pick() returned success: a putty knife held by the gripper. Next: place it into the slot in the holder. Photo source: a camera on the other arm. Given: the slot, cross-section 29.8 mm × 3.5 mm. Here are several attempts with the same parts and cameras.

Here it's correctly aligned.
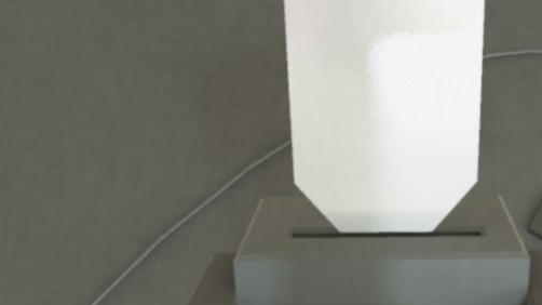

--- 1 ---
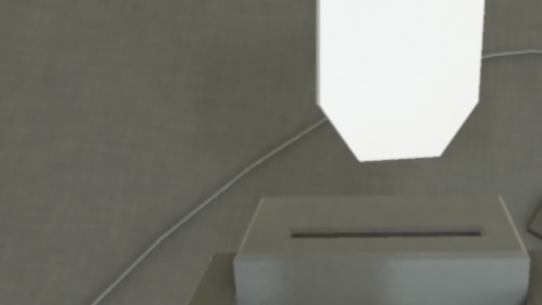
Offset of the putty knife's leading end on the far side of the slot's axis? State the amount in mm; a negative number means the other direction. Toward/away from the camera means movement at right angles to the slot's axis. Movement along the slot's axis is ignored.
0.1
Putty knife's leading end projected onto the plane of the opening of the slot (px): (399, 231)

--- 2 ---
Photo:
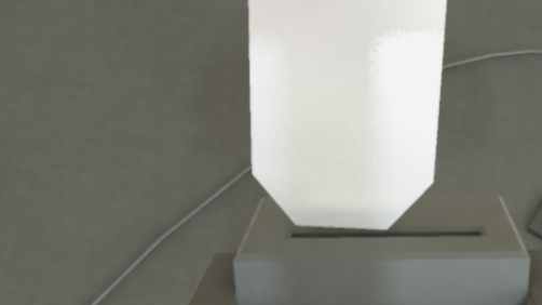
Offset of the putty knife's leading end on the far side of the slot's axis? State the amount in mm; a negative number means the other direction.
1.3
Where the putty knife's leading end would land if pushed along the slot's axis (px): (341, 229)

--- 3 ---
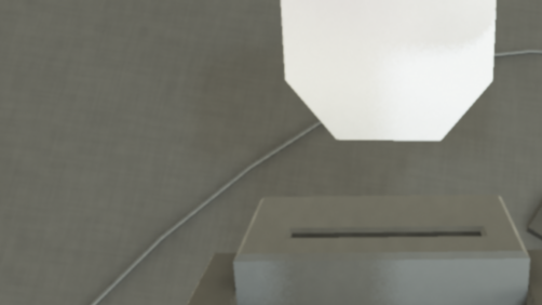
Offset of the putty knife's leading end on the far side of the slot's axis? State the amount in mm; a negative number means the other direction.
-9.0
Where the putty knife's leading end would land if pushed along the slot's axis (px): (389, 252)

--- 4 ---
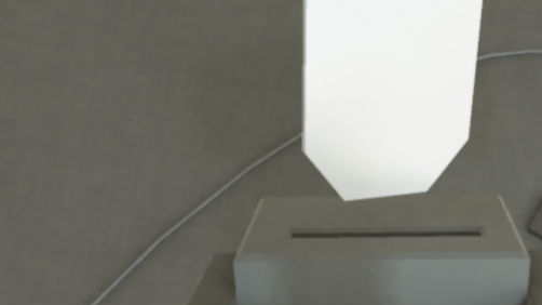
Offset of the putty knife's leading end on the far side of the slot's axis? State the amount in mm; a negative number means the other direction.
2.0
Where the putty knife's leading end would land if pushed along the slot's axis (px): (385, 227)

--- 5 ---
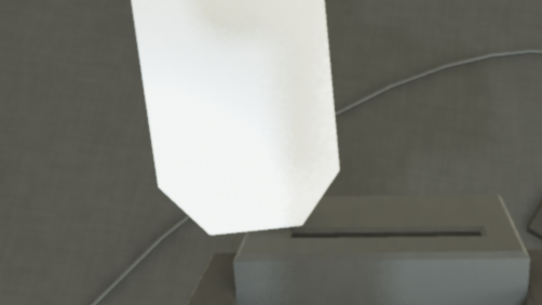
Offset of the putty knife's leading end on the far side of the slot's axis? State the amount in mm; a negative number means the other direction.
2.2
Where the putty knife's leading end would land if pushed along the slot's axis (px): (256, 232)

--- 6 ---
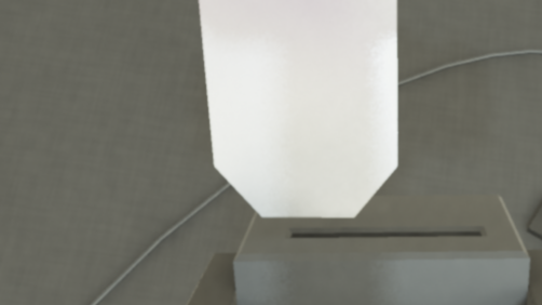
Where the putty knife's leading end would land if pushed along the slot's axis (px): (309, 233)

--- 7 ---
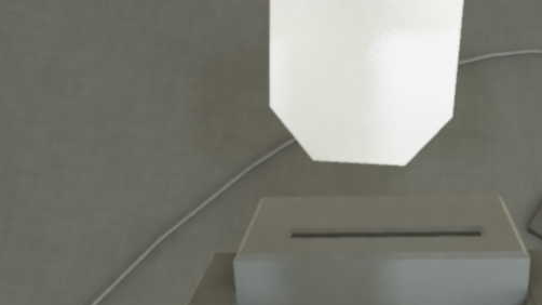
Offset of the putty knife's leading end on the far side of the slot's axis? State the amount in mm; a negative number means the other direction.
5.0
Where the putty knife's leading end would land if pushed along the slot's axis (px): (360, 222)
